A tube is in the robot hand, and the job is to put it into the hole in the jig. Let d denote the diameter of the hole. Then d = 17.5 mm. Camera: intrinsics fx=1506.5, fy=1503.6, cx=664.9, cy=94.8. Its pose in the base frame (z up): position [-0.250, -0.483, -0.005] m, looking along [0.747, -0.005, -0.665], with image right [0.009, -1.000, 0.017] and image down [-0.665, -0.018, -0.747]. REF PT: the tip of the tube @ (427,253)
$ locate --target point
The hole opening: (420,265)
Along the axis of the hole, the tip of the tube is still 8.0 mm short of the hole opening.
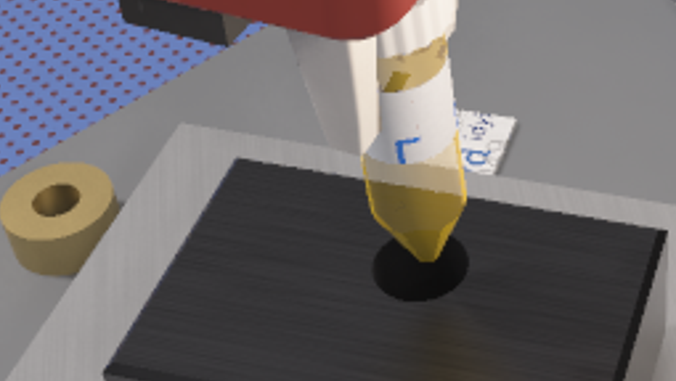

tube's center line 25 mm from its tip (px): (411,155)
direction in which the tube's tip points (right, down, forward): [0.00, 0.72, 0.70]
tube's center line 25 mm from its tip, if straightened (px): (414,150)
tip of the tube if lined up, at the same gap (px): (416,234)
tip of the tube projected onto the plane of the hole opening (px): (431,283)
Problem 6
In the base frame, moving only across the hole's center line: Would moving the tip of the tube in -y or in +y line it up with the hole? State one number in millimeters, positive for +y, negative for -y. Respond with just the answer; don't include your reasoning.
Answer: 2.6
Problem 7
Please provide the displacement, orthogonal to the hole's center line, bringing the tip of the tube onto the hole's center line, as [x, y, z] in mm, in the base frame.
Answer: [4.4, 2.6, 0.0]
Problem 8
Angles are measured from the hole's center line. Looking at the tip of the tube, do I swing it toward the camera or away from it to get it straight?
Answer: Toward
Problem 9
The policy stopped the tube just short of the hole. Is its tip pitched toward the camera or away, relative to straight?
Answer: Its tip is pitched away from the camera.
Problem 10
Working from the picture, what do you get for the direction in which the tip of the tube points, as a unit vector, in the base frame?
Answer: [0.04, -0.01, -1.00]
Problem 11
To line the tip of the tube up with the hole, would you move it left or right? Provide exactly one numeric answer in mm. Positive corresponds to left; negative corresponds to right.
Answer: 1.5
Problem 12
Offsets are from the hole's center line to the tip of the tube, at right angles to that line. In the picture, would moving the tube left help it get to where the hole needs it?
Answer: Yes
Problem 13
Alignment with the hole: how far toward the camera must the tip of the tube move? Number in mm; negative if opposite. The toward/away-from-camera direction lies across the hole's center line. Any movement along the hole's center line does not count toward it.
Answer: -4.8
